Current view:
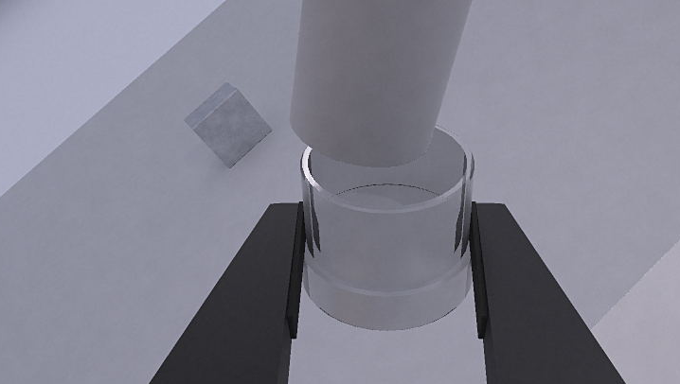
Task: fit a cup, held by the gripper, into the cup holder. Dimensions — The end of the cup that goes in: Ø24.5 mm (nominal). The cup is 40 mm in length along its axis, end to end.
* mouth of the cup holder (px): [387, 159]
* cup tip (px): [360, 125]
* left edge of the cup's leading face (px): [289, 114]
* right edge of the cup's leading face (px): [430, 136]
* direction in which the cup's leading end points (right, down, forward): [-0.19, 0.76, 0.62]
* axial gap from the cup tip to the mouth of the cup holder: 8.6 mm
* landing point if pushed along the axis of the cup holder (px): [361, 166]

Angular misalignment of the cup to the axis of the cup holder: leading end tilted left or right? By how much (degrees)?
left, 11°

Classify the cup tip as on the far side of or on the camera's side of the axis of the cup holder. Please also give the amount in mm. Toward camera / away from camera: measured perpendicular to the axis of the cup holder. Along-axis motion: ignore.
camera's side, 2.5 mm

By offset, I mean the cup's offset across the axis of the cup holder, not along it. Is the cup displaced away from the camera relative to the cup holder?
No

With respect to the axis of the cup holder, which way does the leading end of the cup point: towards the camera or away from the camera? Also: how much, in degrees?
away, 1°
